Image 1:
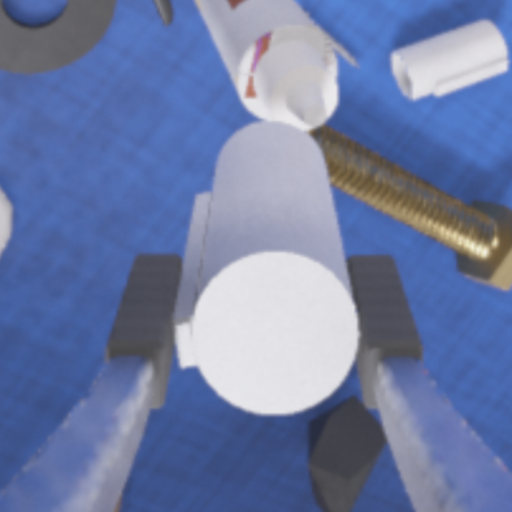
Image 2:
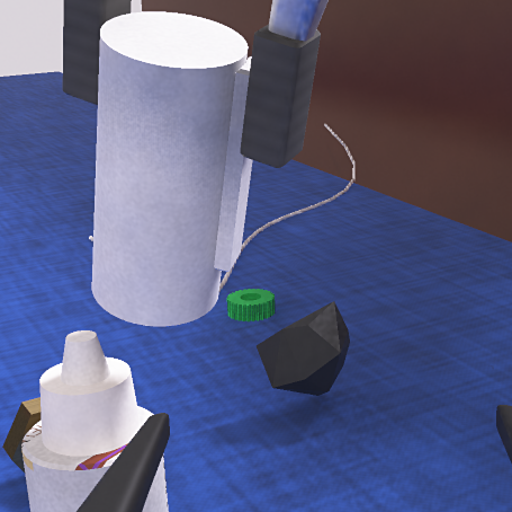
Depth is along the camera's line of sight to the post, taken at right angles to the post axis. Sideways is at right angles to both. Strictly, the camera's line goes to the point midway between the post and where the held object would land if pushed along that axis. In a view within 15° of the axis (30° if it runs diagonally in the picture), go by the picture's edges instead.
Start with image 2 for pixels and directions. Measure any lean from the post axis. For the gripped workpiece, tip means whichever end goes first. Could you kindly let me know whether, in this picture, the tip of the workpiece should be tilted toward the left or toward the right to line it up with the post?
The tip should be tilted toward the right.
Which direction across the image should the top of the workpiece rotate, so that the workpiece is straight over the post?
Left
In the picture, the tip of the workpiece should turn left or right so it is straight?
right
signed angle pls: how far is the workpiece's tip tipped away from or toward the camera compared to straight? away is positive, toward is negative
+16°
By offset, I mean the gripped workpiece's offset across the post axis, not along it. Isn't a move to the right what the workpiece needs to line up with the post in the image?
No
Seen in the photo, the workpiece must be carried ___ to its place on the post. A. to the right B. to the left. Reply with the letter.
B
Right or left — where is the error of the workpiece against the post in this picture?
Right
